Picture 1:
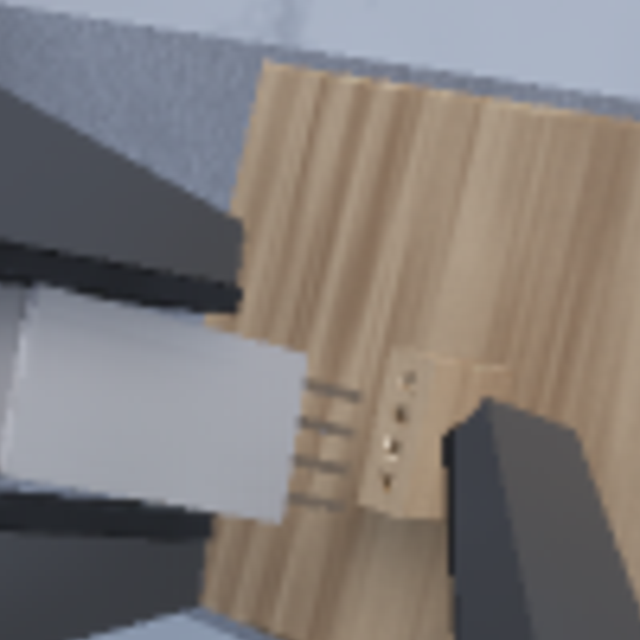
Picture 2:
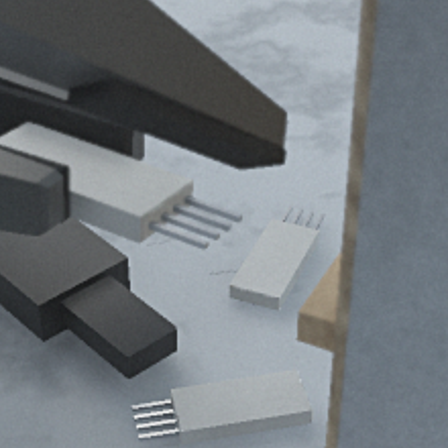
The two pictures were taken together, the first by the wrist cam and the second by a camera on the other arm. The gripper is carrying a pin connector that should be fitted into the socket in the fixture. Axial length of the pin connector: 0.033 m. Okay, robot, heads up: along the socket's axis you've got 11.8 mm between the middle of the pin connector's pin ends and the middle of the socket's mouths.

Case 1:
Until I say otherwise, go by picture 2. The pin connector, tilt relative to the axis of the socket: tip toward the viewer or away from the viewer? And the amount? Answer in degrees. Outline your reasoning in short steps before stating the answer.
Tip at [223, 232]
20 mm back along its center line: [81, 179]
If it were straight, that would be at [75, 185]
The difference has a component of 3.9 px away from the viewer
At about 4.01 px/mm, that's 3.9 / 4.01 = 1.0 mm
Its tail end leans asin(1.0 / 20) = 3° that way, so its tip points toward the viewer
Answer: toward, 3°
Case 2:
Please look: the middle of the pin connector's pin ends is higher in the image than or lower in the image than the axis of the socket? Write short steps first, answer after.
Tip at [223, 232], socket at [319, 295]
Gap along the axis ≈ 11.8 mm
Pushed straight in, it lands at [318, 261]
Its miss has a component of 32.0 px toward the top of the picture
Scale that way ≈ 8.88 px/mm
Offset = 32.0 / 8.88 = 3.6 mm
Answer: higher
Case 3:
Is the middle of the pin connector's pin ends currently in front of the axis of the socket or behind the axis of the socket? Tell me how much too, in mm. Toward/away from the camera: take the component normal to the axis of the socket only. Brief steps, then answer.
Picture 2: tip at [223, 232], socket at [319, 295]
Picture 1: tip at [348, 452], socket at [396, 431]
Let g be the gap along the axis, d the offset away from picture 2's camera, and s the offset downward in picture 2
s ≈ -3.6 mm
In picture 2 it looks 12.6 mm out along the axis: 0.96 g - 0.27 d = 12.6
In picture 1 it looks 1.8 mm across the axis (down is positive): -0.84 d + 0.55 s = 1.8
Solving: g = 11.9 mm, d = -4.5 mm
Answer: in front, 4.5 mm
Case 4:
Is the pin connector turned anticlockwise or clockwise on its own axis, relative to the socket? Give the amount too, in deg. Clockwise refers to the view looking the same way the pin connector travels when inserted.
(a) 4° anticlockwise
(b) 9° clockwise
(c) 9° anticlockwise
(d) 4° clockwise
c
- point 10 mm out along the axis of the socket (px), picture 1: [308, 420]
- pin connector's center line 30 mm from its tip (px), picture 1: [29, 382]
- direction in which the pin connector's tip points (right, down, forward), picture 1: [0.68, 0.22, 0.70]
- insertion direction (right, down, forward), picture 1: [0.69, 0.16, 0.70]
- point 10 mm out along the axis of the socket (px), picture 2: [241, 270]
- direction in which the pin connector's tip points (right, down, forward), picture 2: [0.86, 0.35, -0.37]
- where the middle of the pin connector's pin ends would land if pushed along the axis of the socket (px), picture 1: [452, 463]
